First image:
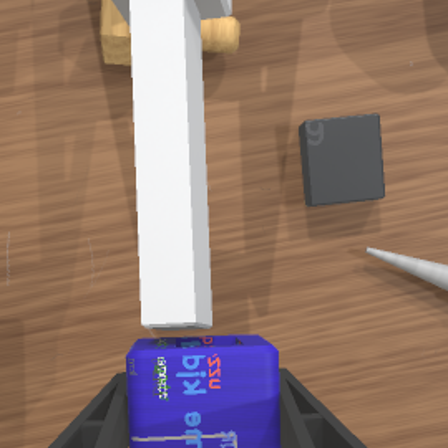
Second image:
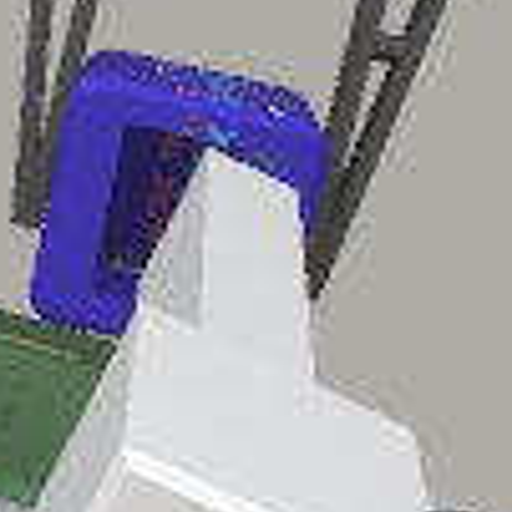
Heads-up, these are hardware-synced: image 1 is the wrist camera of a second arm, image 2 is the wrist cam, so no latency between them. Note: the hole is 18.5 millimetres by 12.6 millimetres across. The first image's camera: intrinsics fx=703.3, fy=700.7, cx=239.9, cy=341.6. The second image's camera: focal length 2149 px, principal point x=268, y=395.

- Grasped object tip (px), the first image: x=179, y=328
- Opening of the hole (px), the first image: x=207, y=341
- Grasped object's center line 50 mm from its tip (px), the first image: x=169, y=77
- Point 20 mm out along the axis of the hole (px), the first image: x=204, y=239
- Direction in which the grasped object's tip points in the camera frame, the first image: [0.04, 1.00, -0.03]
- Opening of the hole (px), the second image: x=165, y=220
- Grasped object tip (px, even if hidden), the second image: x=218, y=234
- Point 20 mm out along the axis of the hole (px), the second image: x=164, y=255
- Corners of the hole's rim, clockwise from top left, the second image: x=125, y=122, x=242, y=148, x=204, y=316, x=89, y=291
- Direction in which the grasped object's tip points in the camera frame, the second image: [-0.01, -0.36, 0.93]
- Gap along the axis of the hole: 2.8 mm
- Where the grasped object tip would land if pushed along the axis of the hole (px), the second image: x=217, y=229
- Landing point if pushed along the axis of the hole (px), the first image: x=179, y=342

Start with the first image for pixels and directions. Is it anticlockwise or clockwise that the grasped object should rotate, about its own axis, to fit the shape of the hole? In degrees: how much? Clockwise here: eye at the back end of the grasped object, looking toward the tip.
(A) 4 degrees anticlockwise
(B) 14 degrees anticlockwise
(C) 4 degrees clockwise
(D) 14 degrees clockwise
B

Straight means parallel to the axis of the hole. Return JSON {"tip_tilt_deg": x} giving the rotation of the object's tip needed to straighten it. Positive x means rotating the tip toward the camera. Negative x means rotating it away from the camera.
{"tip_tilt_deg": -7}

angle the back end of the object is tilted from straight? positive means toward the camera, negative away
-7°

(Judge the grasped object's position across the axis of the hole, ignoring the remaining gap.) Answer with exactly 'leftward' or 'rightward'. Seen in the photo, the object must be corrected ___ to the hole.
rightward

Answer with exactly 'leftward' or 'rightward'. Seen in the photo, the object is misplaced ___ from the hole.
leftward

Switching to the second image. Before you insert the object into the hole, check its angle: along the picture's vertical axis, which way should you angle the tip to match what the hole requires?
Down

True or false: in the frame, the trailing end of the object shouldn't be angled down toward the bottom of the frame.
True
